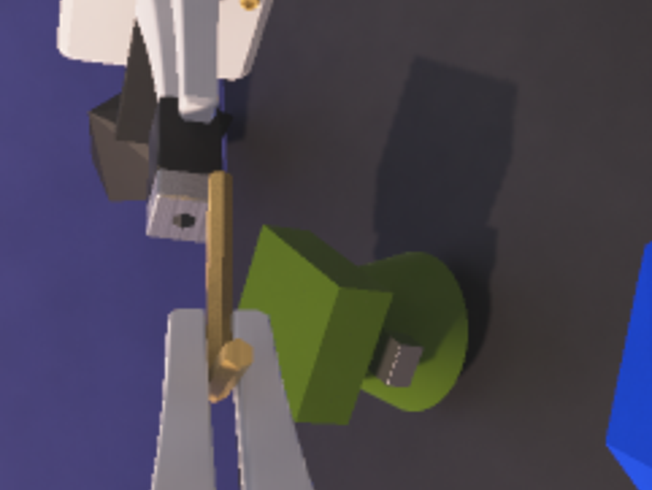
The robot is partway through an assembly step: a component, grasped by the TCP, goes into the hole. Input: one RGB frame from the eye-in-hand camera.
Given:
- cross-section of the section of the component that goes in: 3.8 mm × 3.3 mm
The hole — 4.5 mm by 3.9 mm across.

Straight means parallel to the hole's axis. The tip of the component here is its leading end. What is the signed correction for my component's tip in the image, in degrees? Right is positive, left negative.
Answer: -2°
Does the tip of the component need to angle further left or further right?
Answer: Further left
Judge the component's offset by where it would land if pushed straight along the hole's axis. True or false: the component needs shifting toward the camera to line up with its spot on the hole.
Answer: False
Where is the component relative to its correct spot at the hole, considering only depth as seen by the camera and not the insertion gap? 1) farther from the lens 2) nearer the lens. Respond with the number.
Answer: 2
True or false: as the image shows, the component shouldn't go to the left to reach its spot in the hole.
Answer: False
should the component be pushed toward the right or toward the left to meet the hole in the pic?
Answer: toward the left
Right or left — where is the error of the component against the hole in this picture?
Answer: Right
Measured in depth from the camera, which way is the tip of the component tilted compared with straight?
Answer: Toward the camera
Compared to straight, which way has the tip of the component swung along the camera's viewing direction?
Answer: Toward the camera
